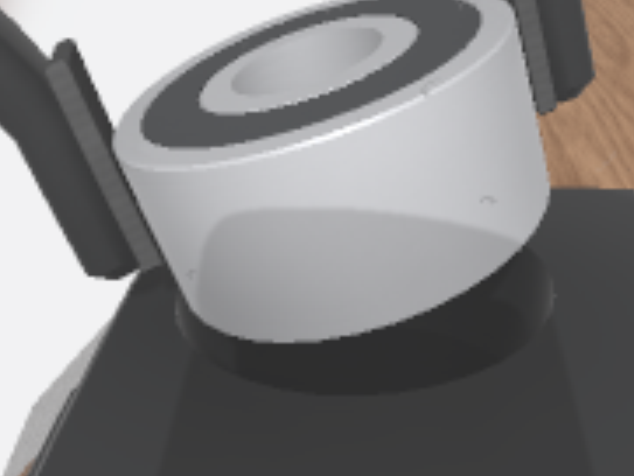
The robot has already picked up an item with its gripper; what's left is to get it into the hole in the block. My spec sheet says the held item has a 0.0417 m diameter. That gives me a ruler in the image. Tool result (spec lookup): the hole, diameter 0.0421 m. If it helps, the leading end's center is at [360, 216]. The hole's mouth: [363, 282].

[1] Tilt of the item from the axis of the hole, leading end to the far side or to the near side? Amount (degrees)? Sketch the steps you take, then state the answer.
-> If it were straight, the item would be seen about 66° from end-on
It's seen about 62° from end-on
Its back end leans 66 - 62 = 4° to the near side, so its leading end points to the far side
=> far side, 4°

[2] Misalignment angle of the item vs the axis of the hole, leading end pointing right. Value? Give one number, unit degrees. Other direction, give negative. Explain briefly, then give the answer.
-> Leading end at [360, 216]
10 mm back along its center line: [332, 136]
If it were straight, that would be at [356, 129]
The difference has a component of 23.9 px left
At about 9.63 px/mm, that's 23.9 / 9.63 = 2.5 mm
Its back end leans asin(2.5 / 10) = 14° that way, so its leading end points right
=> 14

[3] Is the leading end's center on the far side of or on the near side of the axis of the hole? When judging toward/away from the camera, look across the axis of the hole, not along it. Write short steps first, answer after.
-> Leading end at [360, 216], hole at [363, 282]
Gap along the axis ≈ 7.0 mm
Pushed straight in, it lands at [362, 272]
Its miss has a component of 9.9 px to the far side
Scale that way ≈ 4.27 px/mm
Offset = 9.9 / 4.27 = 2.3 mm
=> far side
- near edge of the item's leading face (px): [370, 330]
